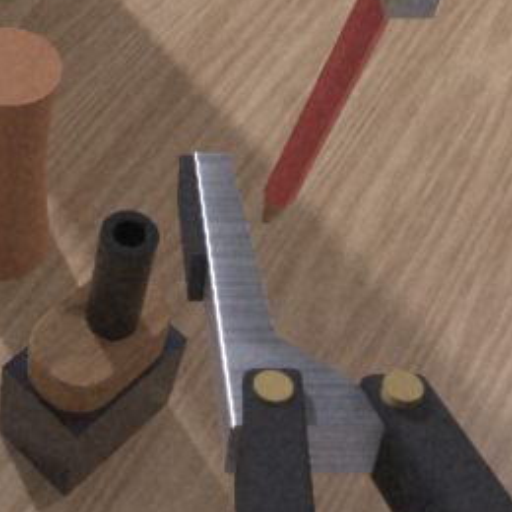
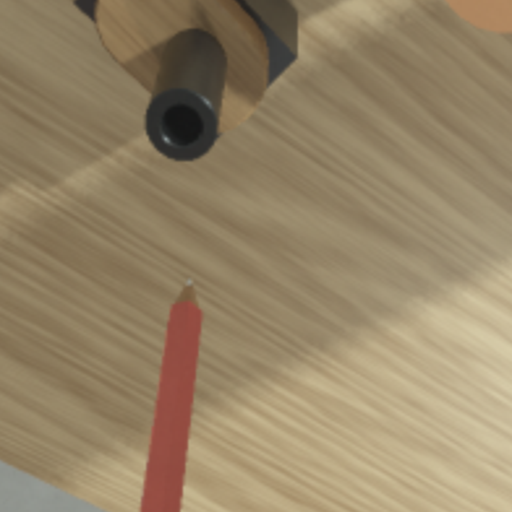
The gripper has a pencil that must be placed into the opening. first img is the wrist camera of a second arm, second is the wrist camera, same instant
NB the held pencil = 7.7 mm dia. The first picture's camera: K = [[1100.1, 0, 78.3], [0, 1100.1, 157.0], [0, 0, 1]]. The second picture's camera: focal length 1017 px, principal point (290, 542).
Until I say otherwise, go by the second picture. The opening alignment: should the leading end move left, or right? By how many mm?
7.4 mm left
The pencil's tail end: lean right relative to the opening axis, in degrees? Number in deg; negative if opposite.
1
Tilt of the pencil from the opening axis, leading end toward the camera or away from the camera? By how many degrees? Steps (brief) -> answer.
If it were straight, the pencil would be seen about 29° from end-on
It's seen about 34° from end-on
Its tail end leans 34 - 29 = 5° away from the camera, so its leading end points toward the camera
Answer: 5° toward
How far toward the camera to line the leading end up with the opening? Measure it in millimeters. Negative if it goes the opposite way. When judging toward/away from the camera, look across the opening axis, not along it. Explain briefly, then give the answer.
The second picture: leading end at (190, 280), opening at (181, 126)
The first picture: leading end at (261, 228), opening at (129, 232)
Let g be the gap along the axis, d the offset away from the second picture's camera, and s the offset to the right in the second picture
s ≈ 7.4 mm
In the second picture it looks 29.9 mm out along the axis: 0.37 g + 0.93 d - 0.04 s = 29.9
In the first picture it looks 7.6 mm out along the axis: 0.62 g - 0.02 d + 0.79 s = 7.6
Solving: g = 3.8 mm, d = 30.9 mm
Answer: 30.9
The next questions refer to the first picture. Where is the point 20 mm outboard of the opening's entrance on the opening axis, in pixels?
(140, 180)
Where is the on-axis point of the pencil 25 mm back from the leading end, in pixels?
(295, 162)
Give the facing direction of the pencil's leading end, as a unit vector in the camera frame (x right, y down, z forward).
[-0.18, 0.65, 0.74]
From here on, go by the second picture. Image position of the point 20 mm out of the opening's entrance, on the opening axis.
(172, 167)
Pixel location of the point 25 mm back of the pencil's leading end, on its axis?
(180, 350)
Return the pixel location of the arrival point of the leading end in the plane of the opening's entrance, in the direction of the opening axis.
(191, 271)
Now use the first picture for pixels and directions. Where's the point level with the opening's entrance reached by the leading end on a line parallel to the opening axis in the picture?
(258, 238)
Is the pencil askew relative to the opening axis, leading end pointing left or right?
Left
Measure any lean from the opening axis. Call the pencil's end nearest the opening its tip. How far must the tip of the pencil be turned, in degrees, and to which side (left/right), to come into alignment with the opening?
5 degrees, right
